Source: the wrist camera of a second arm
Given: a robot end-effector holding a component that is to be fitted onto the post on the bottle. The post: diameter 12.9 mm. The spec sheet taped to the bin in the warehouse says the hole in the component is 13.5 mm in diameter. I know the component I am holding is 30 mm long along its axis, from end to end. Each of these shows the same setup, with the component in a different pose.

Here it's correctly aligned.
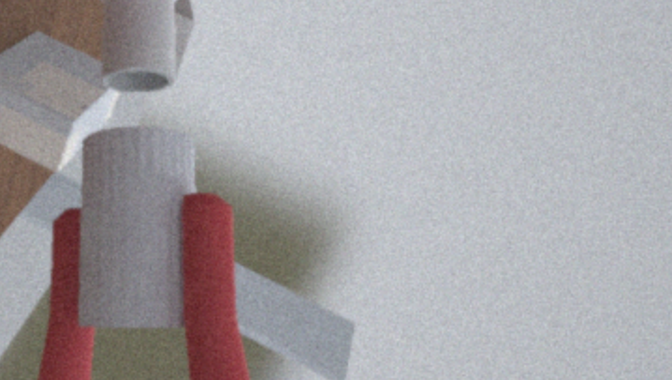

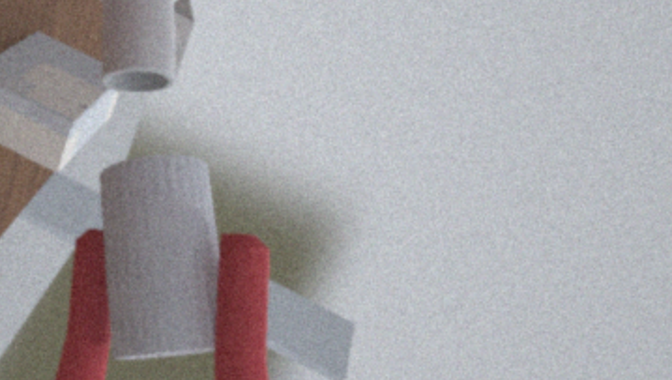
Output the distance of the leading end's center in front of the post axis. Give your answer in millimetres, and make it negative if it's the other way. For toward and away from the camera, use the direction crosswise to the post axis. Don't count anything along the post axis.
-4.2

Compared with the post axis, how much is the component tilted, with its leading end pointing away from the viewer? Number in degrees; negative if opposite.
+4

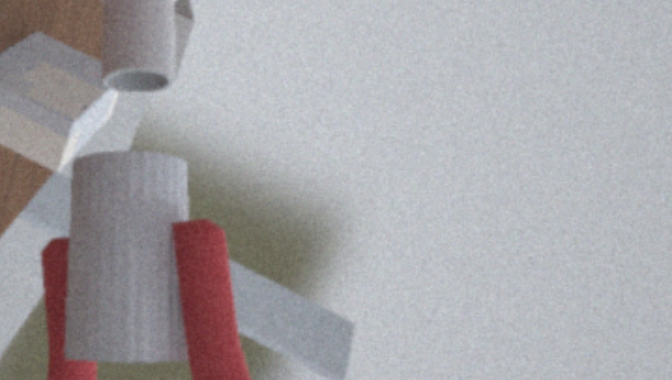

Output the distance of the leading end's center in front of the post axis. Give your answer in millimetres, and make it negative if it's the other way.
+2.6

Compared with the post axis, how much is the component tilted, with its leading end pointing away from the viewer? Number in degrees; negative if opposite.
0

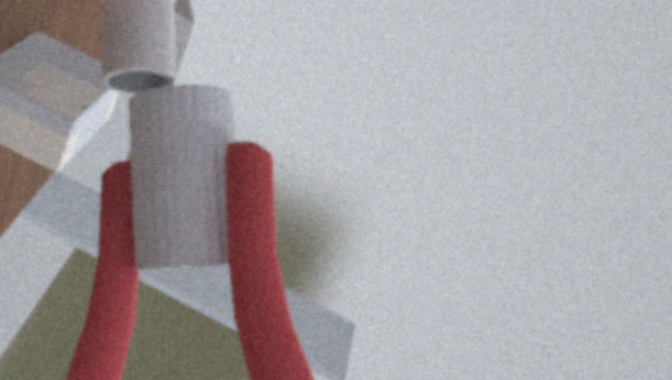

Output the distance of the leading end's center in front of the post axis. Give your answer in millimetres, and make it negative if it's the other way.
-6.3

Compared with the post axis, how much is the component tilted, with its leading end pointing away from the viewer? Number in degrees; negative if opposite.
-4

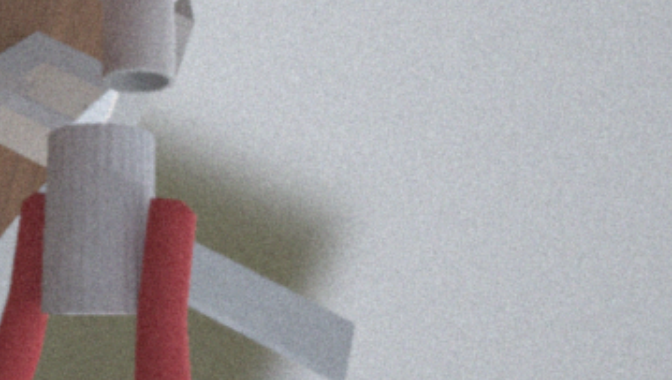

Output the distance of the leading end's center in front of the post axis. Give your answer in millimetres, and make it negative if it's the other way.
-5.1

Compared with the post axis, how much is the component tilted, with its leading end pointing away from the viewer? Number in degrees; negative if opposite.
0

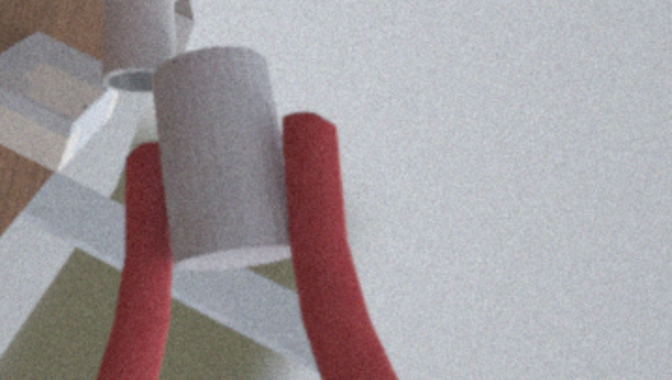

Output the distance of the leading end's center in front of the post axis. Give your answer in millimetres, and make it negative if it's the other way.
+7.6

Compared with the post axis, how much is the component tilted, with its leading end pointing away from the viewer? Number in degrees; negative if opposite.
+4

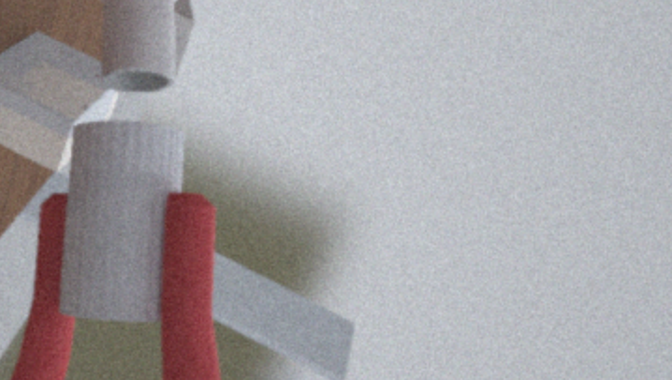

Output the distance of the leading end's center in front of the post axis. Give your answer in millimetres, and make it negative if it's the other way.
+0.6

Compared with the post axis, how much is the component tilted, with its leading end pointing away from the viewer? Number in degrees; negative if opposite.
-6

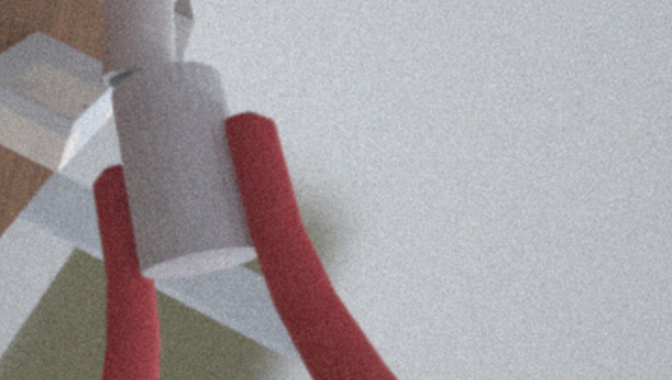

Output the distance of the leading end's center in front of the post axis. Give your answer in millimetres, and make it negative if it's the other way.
+2.6

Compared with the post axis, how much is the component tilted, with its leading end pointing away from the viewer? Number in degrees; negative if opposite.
+6
